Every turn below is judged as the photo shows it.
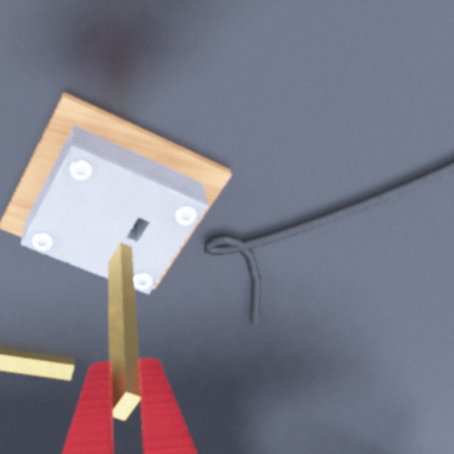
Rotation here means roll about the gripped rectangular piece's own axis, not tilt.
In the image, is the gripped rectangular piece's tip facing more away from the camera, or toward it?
away

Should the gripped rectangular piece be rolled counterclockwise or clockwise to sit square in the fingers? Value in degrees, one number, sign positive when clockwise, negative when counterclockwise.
-32
